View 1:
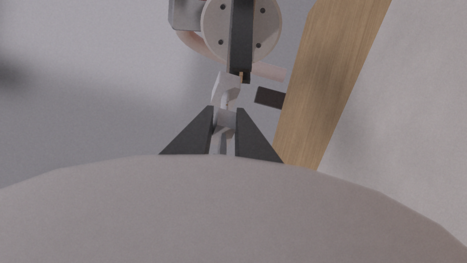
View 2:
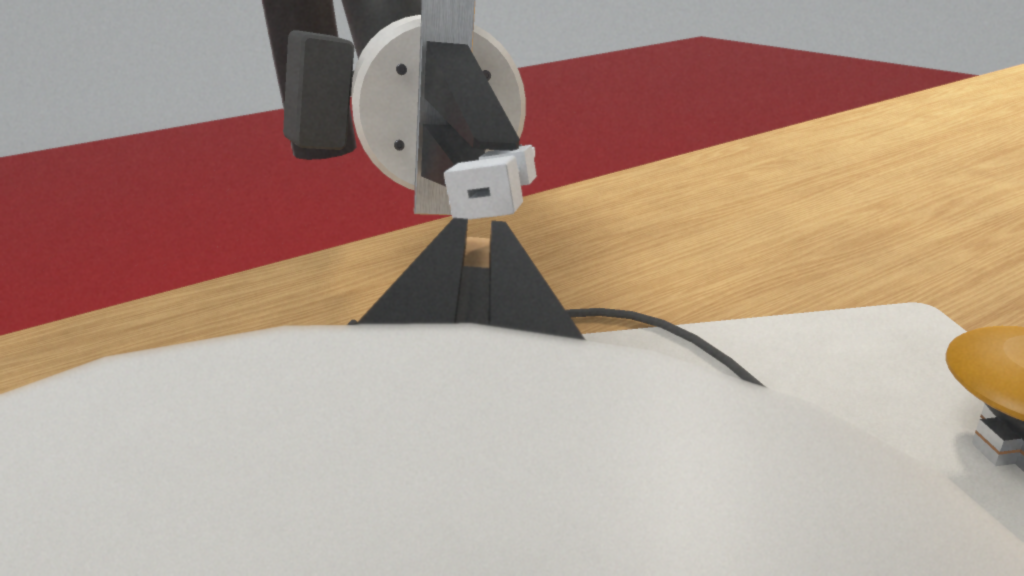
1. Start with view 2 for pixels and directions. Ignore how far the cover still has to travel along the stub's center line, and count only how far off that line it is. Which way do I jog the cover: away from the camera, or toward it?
away
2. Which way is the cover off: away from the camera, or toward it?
toward
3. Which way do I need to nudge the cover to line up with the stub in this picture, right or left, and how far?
Right, 1 mm
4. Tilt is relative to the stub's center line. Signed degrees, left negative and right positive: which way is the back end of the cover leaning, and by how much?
+13°
